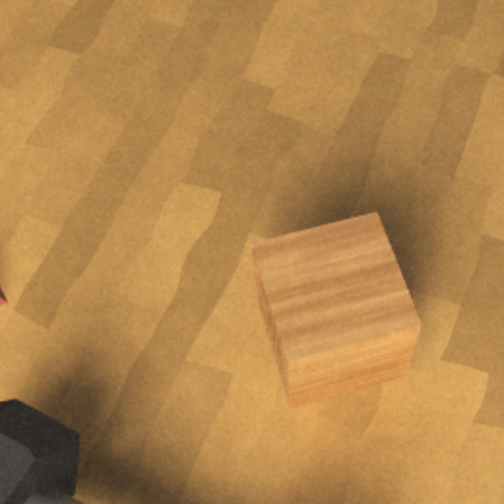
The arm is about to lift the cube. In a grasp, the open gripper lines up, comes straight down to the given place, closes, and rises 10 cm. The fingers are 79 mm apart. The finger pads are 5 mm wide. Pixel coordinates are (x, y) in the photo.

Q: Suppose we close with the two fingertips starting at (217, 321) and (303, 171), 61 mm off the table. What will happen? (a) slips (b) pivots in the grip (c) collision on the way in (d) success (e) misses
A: e
